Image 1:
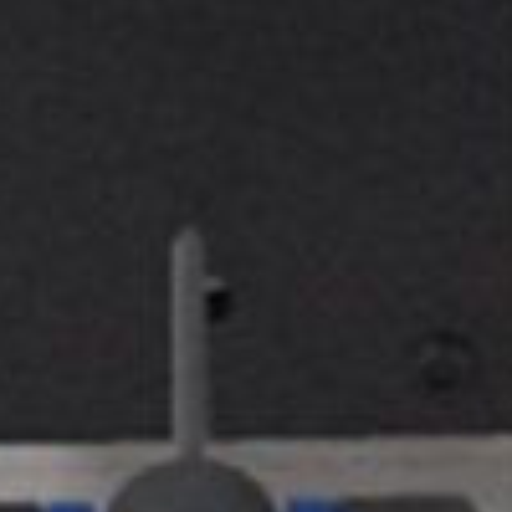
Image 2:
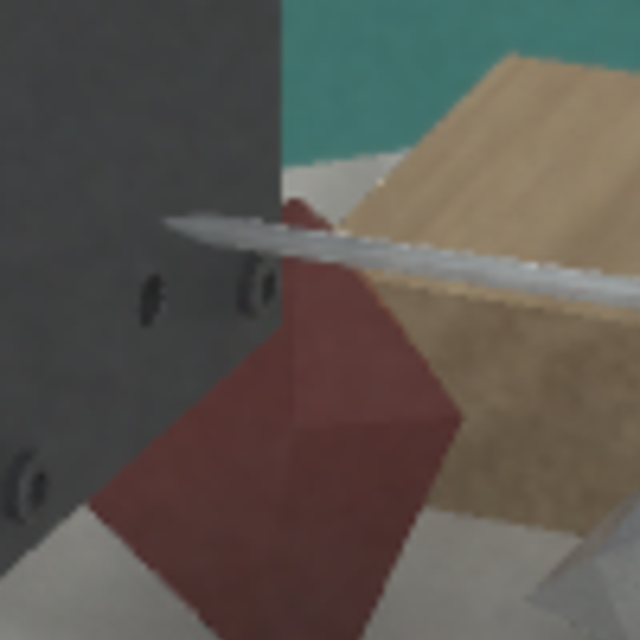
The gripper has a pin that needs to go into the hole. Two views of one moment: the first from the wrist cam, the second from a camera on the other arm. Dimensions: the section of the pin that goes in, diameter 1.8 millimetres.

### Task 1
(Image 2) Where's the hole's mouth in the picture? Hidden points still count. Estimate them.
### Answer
(152, 301)
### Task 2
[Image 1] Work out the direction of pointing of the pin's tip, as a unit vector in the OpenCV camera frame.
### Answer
[-0.01, -0.55, 0.84]
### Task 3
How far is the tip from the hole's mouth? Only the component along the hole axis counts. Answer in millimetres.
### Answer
1 mm
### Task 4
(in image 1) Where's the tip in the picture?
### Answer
(189, 225)
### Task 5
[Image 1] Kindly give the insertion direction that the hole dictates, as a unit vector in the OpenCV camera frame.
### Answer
[0.06, -0.55, 0.83]
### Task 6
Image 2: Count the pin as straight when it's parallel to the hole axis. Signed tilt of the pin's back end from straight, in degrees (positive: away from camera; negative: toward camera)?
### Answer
+4°
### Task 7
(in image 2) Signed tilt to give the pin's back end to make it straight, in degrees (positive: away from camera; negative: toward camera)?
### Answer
-4°
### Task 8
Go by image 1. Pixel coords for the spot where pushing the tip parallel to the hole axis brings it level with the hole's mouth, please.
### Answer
(191, 217)
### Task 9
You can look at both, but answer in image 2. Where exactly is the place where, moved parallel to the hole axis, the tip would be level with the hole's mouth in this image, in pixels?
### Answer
(147, 219)
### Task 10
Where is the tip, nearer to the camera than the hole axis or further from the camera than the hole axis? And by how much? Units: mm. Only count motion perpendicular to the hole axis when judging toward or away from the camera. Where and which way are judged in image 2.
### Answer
3 mm nearer
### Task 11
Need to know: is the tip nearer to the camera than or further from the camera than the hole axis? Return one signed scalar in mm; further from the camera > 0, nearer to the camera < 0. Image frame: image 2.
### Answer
-3
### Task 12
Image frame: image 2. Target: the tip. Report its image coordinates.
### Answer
(163, 222)
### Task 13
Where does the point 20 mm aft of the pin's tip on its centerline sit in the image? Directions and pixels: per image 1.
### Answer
(190, 387)
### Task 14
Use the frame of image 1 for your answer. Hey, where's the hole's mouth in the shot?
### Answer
(204, 302)
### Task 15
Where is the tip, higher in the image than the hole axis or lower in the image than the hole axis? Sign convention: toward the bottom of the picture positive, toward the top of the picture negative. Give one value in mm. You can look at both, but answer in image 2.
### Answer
-5
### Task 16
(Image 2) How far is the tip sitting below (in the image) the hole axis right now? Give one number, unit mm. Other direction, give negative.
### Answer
-5
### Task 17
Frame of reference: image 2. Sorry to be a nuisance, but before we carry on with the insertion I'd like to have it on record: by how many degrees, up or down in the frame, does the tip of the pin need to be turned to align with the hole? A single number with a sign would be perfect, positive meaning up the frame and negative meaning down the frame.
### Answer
+2°
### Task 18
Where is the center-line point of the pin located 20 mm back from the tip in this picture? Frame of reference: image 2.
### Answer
(462, 267)
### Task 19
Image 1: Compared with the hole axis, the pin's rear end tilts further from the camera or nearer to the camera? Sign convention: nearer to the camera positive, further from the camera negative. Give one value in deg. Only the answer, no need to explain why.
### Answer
1
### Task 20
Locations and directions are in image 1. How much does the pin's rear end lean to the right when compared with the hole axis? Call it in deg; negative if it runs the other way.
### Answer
4
